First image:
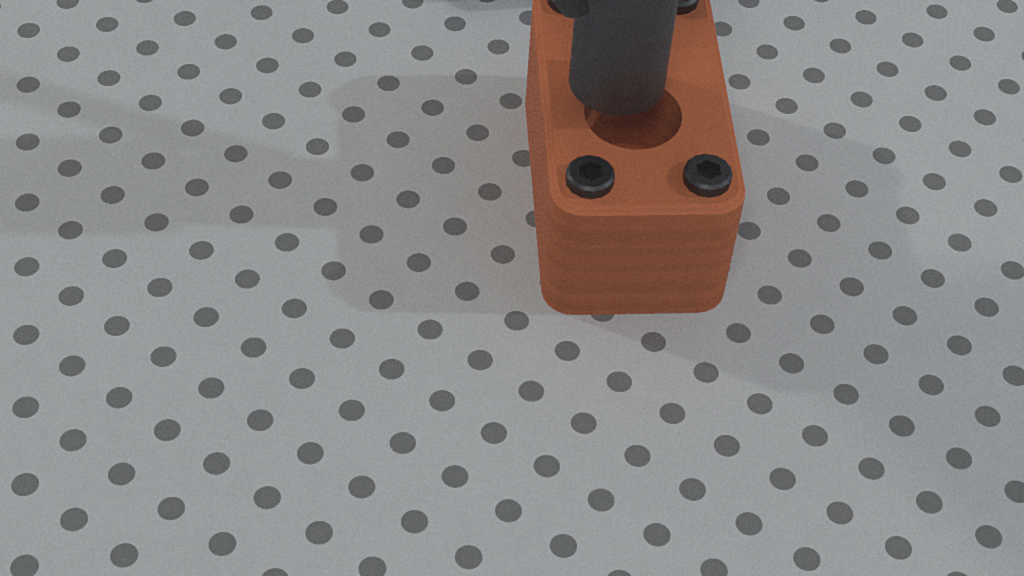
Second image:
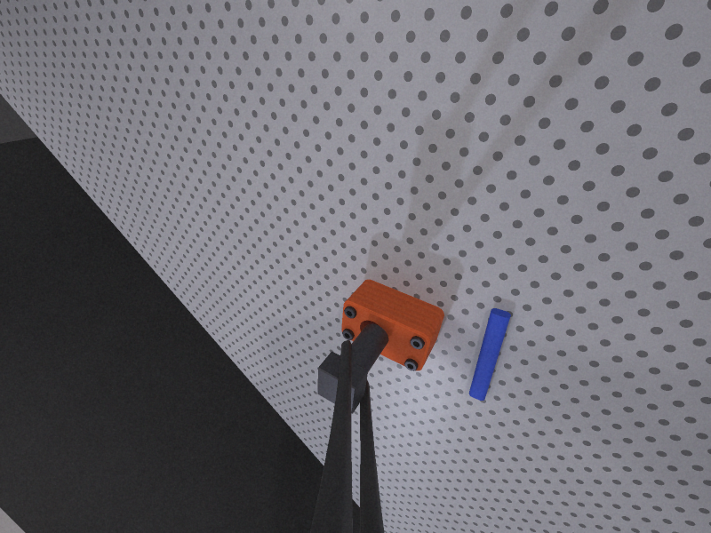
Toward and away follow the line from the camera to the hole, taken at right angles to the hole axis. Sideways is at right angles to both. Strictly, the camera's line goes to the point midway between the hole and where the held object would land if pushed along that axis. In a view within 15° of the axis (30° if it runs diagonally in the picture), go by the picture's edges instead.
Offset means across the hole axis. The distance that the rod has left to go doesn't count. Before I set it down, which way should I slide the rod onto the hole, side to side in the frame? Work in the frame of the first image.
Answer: Right
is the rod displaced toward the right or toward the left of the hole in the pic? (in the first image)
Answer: toward the left
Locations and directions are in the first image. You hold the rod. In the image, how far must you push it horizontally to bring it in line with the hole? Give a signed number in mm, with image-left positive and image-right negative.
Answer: -3 mm
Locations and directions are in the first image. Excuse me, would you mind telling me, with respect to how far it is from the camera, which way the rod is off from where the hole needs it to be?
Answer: Too far from the camera
